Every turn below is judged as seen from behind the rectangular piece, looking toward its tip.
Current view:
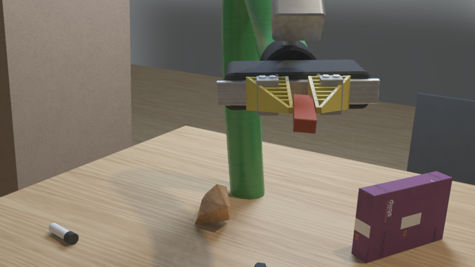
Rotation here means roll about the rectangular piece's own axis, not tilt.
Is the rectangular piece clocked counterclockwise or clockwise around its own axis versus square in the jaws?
Counterclockwise
